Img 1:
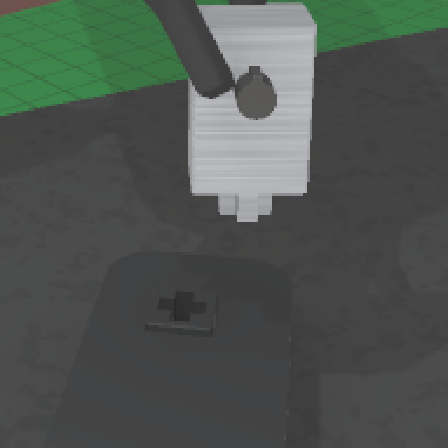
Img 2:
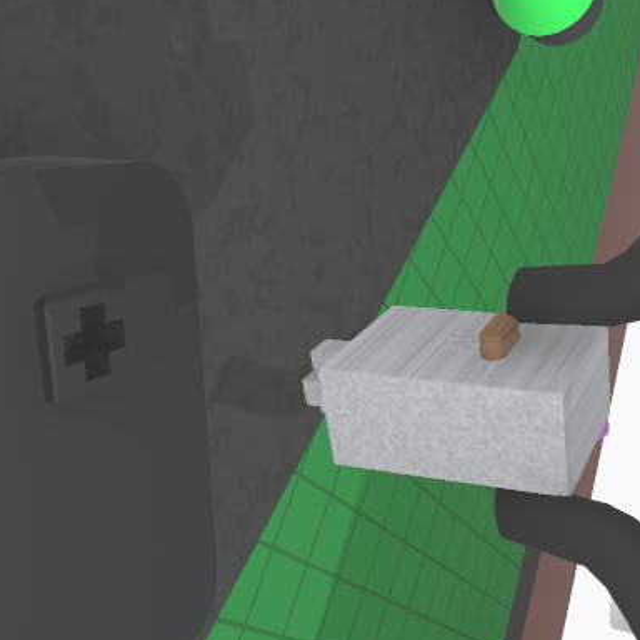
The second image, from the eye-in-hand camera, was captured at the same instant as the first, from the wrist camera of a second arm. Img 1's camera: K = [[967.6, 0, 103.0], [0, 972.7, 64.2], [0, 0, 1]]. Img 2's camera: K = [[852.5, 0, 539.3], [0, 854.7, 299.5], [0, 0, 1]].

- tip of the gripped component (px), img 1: x=244, y=210
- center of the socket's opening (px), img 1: x=182, y=306
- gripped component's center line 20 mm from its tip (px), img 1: x=247, y=120
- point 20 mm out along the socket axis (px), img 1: x=182, y=228
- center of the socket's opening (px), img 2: x=95, y=341
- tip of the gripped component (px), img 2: x=322, y=375
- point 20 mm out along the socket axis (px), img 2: x=209, y=358
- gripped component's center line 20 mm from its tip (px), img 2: x=443, y=389
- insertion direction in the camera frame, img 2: [-0.95, -0.10, 0.31]
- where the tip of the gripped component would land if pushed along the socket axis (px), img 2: x=167, y=353
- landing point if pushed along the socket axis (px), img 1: x=241, y=327

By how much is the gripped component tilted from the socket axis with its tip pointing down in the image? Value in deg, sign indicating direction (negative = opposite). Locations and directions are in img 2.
+2

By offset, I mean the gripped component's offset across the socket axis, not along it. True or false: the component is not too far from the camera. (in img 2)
False

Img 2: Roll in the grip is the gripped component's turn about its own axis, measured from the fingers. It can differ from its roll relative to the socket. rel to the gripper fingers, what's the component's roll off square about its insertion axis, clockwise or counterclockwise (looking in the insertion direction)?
counterclockwise

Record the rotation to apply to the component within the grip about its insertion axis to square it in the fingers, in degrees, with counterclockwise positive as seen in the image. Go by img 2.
-26°

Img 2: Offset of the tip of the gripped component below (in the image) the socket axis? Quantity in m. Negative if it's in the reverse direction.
+0.0001

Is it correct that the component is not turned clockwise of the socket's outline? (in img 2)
Yes

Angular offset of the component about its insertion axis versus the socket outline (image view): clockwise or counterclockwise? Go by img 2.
counterclockwise

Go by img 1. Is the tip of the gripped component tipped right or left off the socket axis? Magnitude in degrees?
left, 1°

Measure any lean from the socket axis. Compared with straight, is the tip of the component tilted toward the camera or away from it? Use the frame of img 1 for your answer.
The tip is tilted 2° toward the camera.

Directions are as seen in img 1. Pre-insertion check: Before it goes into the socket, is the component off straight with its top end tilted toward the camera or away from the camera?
Its top end is tilted 2° away from the camera.
